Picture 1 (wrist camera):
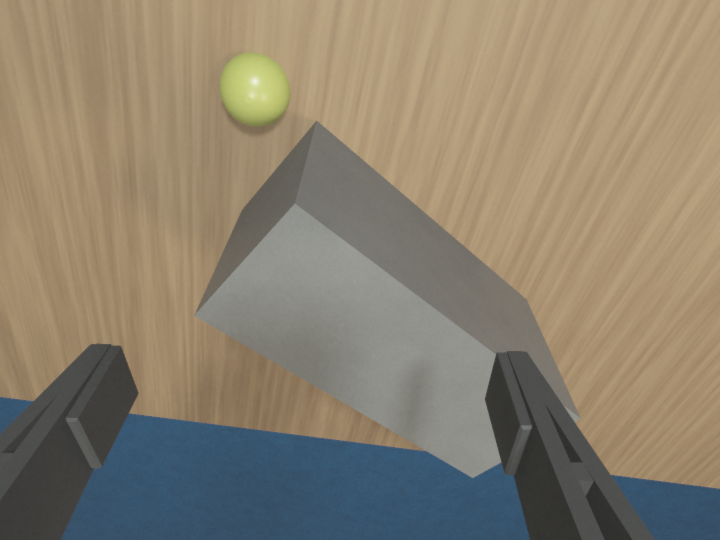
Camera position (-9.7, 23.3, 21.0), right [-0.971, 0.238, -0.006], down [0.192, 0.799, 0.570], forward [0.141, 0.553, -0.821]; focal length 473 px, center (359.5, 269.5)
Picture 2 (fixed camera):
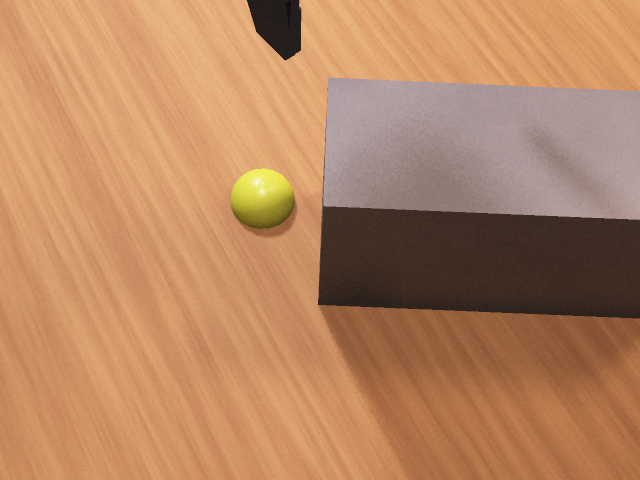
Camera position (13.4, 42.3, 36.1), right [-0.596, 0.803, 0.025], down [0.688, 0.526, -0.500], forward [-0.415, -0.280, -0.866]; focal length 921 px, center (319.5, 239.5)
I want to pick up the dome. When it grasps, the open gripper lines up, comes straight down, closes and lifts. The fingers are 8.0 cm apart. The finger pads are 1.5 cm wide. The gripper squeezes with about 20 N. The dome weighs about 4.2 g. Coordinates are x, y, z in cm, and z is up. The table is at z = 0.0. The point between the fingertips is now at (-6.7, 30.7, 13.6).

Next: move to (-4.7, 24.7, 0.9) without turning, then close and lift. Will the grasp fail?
Yes.

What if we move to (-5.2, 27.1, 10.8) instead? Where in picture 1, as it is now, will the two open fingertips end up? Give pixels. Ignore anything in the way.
(46, 187) and (385, 193)

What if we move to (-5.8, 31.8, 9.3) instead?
(180, 295) and (435, 300)
